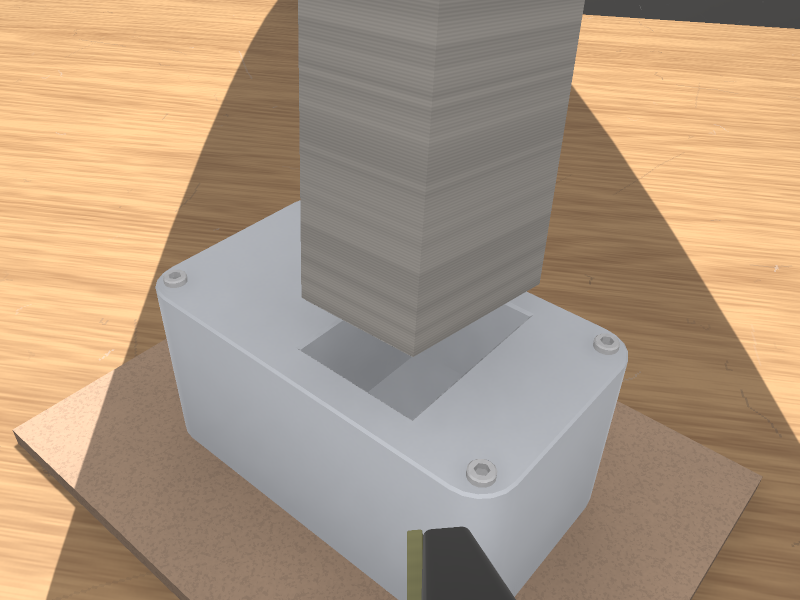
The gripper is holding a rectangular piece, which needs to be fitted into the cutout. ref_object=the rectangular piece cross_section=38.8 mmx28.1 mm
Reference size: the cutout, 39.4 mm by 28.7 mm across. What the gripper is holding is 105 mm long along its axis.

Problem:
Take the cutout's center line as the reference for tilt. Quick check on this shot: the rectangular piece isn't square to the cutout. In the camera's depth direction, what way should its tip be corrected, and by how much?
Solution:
Away from the camera, 9°
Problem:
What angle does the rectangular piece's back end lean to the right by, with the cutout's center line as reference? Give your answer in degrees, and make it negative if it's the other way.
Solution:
+1
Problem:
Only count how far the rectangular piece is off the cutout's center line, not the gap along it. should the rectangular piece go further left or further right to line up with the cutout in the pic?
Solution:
further left
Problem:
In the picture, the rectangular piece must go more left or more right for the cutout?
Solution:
More left
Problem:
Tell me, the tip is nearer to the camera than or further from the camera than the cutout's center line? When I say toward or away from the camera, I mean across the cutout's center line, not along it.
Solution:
nearer
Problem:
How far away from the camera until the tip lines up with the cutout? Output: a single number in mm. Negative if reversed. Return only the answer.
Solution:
+1.1
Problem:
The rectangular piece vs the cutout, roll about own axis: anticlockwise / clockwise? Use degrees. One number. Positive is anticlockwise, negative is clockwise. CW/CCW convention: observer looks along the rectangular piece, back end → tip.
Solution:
-2
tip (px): x=424, y=294
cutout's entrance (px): x=418, y=330
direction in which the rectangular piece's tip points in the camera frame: [-0.05, 0.87, 0.49]
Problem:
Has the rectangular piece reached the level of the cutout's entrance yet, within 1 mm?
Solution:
no
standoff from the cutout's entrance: 10.3 mm
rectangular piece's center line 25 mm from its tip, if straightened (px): x=429, y=181
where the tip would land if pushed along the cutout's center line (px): x=422, y=334
